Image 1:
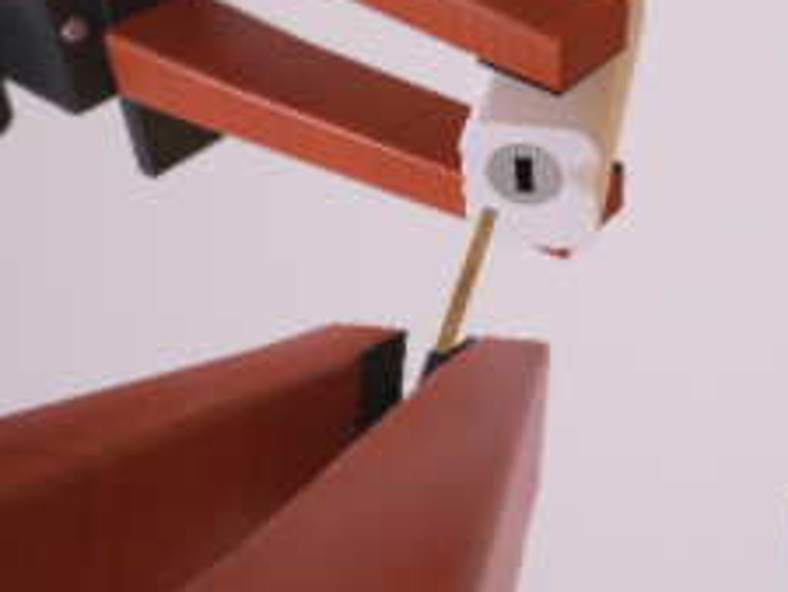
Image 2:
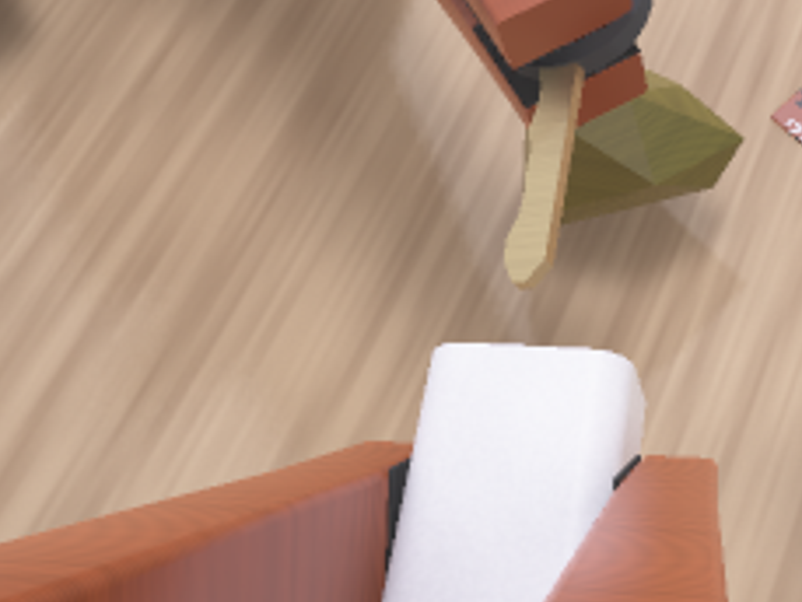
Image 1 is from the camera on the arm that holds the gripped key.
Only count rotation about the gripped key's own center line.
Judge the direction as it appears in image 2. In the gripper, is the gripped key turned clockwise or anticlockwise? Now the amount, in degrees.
anticlockwise, 18 degrees
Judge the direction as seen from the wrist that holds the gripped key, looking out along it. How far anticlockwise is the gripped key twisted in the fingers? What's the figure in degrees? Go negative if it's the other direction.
-18
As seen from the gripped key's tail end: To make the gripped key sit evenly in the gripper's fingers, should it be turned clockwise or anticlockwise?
anticlockwise
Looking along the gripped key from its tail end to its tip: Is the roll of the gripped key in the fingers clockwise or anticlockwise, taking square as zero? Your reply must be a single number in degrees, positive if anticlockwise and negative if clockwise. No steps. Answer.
-18
